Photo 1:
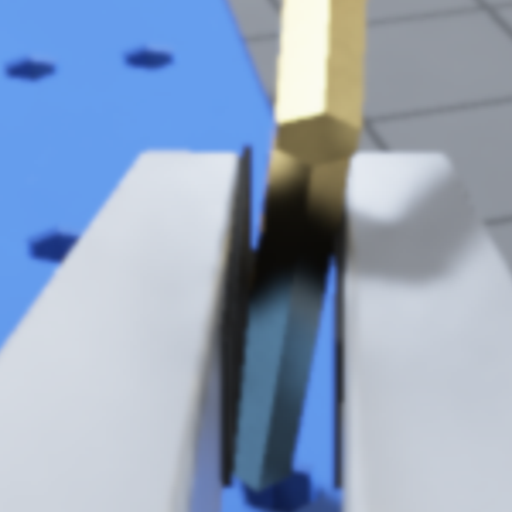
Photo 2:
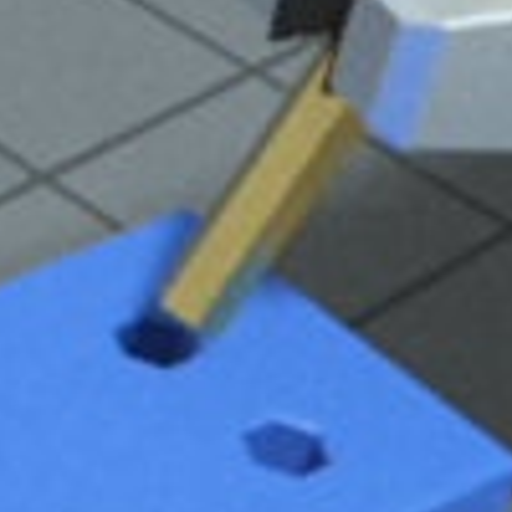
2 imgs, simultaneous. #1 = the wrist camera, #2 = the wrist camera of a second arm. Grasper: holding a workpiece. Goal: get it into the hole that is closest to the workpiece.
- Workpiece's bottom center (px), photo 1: [259, 456]
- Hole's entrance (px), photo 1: [280, 485]
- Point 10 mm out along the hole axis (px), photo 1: [279, 372]
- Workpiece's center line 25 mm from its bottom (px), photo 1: [287, 289]
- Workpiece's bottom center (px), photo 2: [184, 317]
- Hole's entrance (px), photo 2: [155, 338]
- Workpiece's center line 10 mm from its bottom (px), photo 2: [261, 203]
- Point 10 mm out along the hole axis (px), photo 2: [186, 232]
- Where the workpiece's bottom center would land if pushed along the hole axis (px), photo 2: [174, 349]
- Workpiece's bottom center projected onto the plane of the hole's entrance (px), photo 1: [259, 491]
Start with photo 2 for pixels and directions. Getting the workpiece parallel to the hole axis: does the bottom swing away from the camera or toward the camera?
Away
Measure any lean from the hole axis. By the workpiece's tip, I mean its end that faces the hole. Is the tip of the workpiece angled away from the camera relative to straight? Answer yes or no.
no
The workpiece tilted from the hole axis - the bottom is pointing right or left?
Left
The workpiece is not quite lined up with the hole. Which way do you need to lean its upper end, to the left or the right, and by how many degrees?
To the left, 17°
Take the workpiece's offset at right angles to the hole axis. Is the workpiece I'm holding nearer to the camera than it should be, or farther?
It's nearer than it should be.
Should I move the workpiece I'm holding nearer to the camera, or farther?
I should move it farther.
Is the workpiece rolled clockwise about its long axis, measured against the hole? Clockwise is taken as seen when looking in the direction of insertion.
Yes
